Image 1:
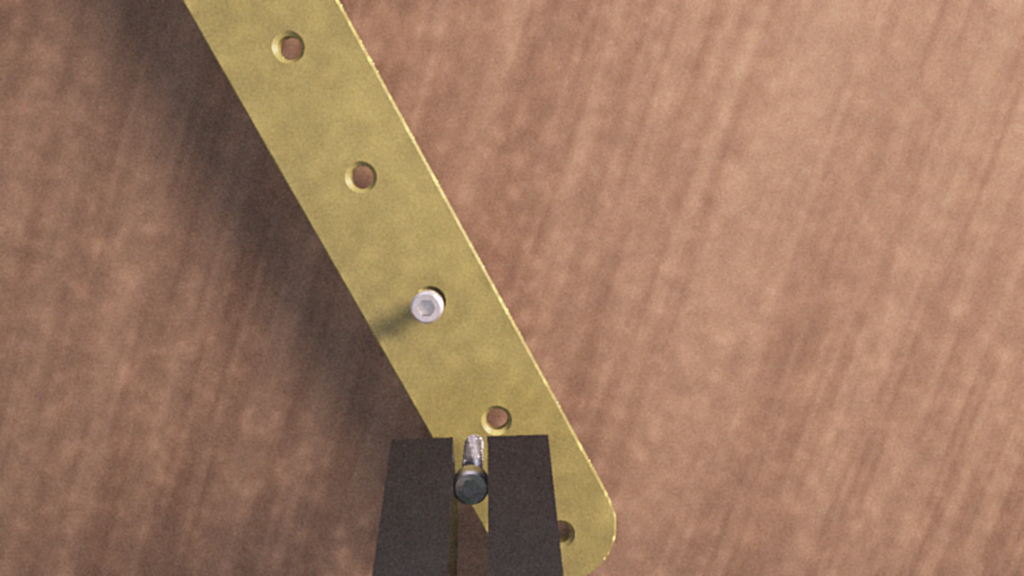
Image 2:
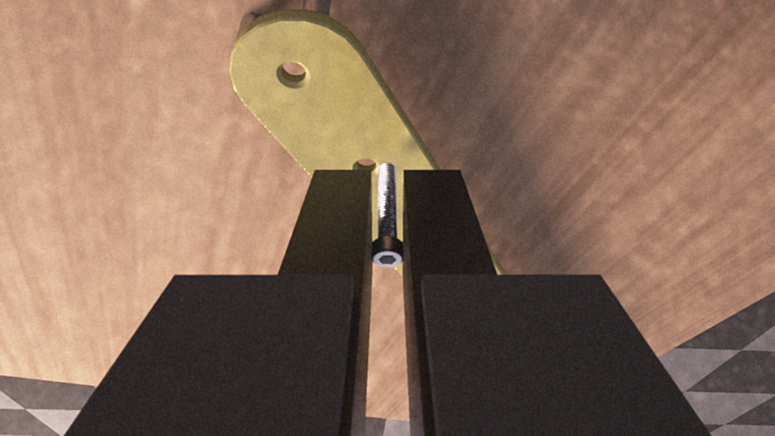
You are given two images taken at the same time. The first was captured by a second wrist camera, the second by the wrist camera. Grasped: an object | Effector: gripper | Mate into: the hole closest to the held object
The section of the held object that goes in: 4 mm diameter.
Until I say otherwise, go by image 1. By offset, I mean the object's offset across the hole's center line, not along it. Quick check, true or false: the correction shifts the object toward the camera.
True
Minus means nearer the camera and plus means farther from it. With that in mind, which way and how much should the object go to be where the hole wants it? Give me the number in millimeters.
-4 mm
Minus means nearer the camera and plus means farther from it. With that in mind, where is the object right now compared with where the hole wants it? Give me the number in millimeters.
+4 mm
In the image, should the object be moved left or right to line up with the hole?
Right
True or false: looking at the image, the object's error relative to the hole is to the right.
False
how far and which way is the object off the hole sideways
5 mm left
